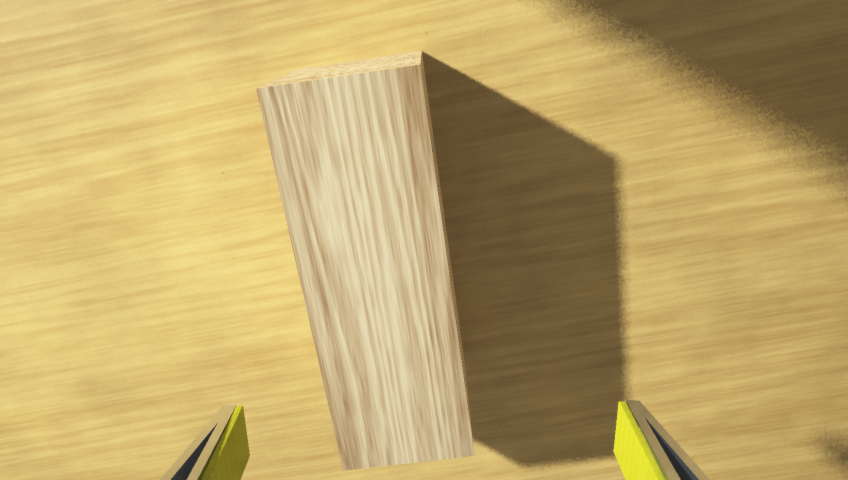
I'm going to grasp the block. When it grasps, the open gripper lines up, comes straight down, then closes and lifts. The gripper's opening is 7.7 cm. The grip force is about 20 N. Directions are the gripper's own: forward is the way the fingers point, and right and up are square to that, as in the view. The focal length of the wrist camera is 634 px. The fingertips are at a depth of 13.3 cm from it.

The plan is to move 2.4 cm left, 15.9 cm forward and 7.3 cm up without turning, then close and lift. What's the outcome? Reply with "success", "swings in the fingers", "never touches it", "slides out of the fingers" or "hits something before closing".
never touches it

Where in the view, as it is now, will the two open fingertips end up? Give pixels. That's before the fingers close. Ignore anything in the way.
(272, 36) and (462, 33)

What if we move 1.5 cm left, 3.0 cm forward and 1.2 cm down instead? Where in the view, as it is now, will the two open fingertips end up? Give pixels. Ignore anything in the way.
(226, 398) and (521, 394)

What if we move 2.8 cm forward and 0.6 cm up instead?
(274, 341) and (585, 336)

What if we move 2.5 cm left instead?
(130, 432) and (497, 427)

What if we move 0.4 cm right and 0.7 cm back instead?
(257, 453) and (646, 449)

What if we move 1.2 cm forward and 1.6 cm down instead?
(268, 455) and (595, 451)

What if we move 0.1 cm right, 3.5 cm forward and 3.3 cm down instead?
(295, 450) and (572, 447)

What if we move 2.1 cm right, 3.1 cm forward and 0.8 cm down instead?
(362, 381) and (659, 377)
